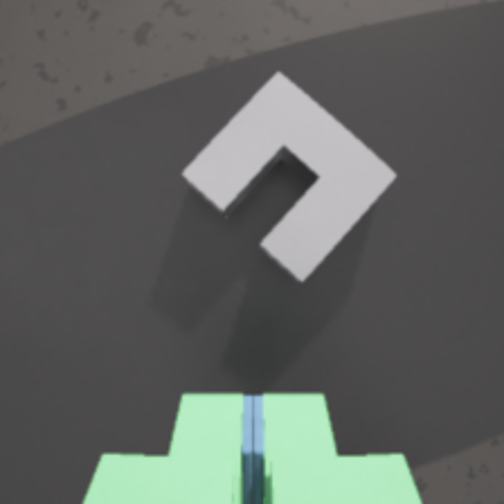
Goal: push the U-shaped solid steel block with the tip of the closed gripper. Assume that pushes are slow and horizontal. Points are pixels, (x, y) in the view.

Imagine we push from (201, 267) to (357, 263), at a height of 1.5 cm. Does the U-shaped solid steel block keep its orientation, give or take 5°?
No.

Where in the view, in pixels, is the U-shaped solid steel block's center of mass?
(292, 174)

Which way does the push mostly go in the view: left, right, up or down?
right
